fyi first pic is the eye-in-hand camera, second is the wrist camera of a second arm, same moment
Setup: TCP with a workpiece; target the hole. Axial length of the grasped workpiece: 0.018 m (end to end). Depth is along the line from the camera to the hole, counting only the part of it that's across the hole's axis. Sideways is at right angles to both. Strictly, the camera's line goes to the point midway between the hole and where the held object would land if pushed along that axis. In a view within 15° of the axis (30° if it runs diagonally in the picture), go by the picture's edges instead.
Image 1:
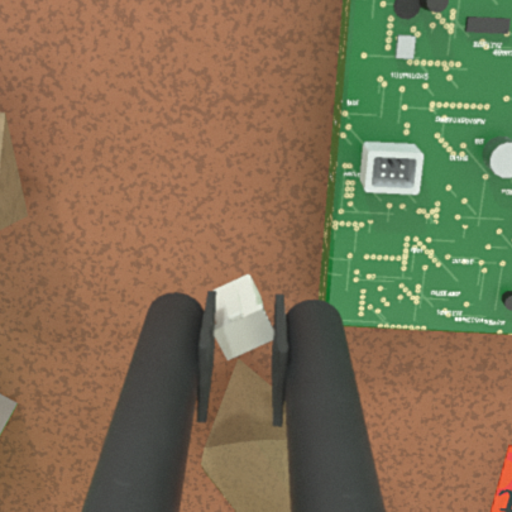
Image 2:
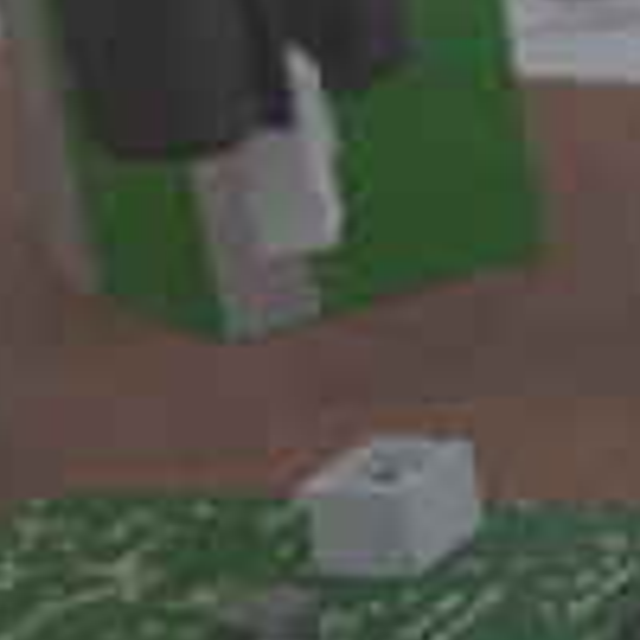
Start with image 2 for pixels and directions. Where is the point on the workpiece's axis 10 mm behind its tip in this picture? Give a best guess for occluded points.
(277, 143)

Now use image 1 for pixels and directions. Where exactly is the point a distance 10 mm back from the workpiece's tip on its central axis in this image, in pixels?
(240, 316)

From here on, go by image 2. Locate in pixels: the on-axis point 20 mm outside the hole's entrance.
(345, 252)

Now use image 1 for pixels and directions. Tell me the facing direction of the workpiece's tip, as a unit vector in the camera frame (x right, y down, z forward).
[-0.10, -0.30, 0.95]

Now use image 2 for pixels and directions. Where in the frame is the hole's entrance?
(386, 464)

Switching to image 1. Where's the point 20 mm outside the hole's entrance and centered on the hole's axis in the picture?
(412, 201)

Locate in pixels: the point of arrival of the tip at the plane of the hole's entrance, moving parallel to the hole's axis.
(237, 274)

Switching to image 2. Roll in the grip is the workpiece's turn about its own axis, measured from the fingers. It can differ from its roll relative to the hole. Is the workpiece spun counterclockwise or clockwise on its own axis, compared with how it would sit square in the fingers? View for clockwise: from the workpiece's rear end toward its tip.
counterclockwise

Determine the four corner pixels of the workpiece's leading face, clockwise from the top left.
(271, 223), (342, 212), (337, 248), (264, 259)

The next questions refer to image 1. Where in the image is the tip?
(236, 294)

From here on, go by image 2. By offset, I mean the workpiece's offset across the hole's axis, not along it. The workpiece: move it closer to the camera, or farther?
Closer

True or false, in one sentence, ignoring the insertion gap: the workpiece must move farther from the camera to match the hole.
False, it must not move farther from the camera.

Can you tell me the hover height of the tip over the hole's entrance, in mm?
10.2

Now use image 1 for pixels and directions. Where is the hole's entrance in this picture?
(393, 172)

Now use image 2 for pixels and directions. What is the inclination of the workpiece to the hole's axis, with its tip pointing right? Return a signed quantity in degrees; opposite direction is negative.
4

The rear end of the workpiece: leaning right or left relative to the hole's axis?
left

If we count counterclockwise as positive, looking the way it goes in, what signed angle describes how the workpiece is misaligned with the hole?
27°

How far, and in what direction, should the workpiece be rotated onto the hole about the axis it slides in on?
27 degrees clockwise

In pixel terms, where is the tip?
(304, 235)

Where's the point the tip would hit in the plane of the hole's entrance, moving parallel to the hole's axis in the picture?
(323, 332)

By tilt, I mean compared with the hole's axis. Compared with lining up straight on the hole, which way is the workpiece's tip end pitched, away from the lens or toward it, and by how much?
Away from the lens, 6°
